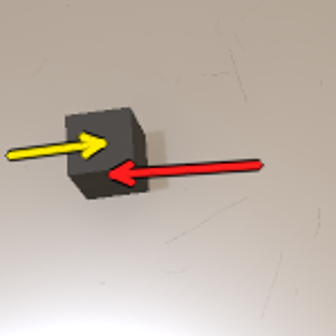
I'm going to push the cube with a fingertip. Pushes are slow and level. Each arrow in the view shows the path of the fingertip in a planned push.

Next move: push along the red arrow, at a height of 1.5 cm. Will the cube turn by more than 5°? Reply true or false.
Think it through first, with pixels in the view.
The push goes from [258, 165] to [113, 174].
In the view, it goes mostly left.
The center of mass is at [108, 154]. Projected to the push's height, it's at [104, 148].
The push's line passes below the center of mass.
Pushing left, below the center of mass, turns it clockwise.
Answer: true
